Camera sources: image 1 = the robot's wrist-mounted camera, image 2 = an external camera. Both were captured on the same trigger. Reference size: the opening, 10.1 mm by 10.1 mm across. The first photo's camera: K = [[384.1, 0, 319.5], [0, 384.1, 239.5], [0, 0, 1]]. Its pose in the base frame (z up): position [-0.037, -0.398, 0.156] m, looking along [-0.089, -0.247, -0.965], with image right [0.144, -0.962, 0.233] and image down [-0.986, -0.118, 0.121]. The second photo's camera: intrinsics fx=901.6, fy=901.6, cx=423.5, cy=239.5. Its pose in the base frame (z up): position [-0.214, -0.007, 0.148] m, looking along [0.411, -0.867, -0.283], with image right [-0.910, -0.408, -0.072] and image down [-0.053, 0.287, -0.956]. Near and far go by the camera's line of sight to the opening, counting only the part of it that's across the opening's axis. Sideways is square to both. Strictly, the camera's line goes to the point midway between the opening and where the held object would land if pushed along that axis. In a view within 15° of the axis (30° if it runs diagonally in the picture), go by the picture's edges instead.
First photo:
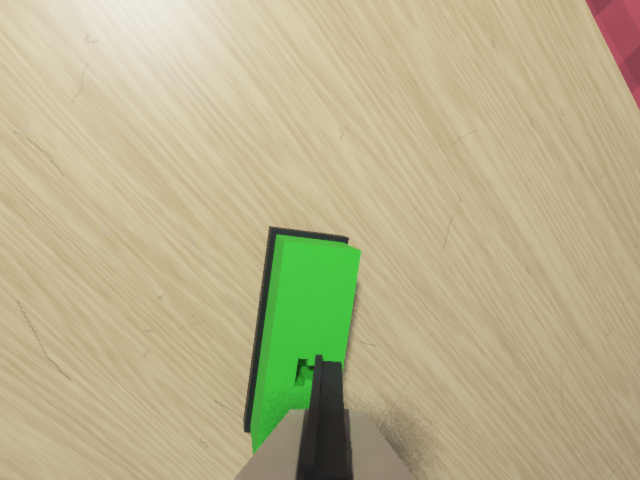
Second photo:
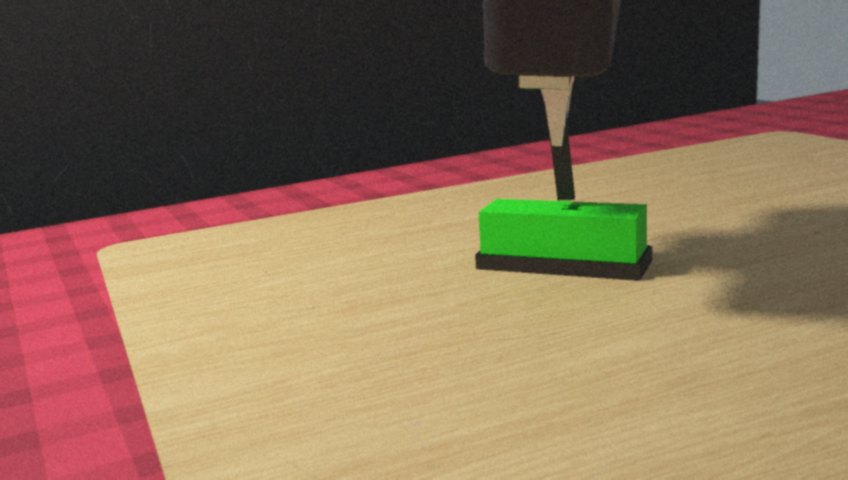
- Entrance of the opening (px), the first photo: [310, 372]
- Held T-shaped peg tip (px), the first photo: [328, 366]
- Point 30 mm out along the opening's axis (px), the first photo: [332, 422]
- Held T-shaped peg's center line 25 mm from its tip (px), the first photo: [327, 403]
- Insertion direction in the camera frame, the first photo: [-0.23, -0.12, 0.96]
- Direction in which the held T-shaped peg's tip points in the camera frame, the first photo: [0.04, -0.09, 1.00]
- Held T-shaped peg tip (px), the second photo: [567, 196]
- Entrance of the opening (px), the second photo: [573, 207]
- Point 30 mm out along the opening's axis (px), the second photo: [571, 148]
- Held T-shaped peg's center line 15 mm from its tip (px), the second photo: [564, 170]
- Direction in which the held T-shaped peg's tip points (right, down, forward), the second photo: [0.18, 0.84, 0.51]
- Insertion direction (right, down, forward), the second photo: [0.07, 0.96, 0.28]
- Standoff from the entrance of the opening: 4.4 mm
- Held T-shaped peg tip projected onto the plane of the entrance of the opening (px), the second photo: [567, 204]
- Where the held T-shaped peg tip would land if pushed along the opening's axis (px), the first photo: [325, 361]

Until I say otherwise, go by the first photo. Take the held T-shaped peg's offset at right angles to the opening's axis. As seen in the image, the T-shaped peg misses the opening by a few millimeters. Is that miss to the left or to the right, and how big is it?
To the right, 6.6 mm

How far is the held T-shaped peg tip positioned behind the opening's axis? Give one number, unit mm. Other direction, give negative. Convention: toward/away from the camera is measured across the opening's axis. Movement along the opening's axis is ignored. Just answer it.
-1.0

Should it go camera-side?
No.

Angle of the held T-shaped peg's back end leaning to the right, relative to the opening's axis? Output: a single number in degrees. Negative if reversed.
-13.0

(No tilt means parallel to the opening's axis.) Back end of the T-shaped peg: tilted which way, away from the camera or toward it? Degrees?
Toward the camera, 8.9°

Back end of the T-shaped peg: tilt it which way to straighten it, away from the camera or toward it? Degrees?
Away from the camera, 8.9°

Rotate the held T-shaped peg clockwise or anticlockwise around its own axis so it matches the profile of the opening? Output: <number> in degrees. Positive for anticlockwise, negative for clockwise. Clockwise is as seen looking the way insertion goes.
-8.9

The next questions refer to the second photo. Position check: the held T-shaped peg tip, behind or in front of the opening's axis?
Behind

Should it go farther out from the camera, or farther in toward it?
Farther in toward the camera, 6.0 mm.
